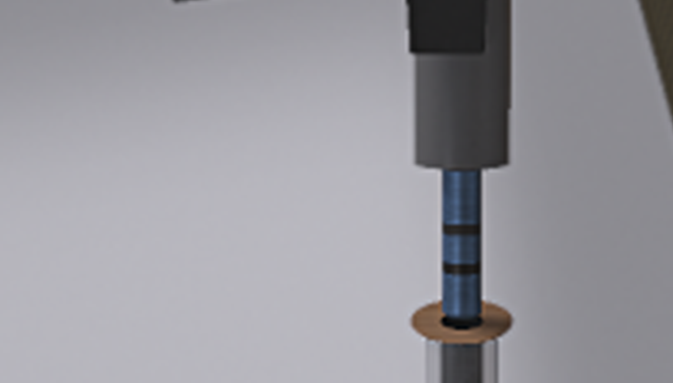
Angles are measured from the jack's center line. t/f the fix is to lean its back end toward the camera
true
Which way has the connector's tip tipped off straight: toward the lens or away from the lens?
Toward the lens, by 12.8°.
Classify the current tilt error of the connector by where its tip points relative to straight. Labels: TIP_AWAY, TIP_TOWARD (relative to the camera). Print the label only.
TIP_TOWARD
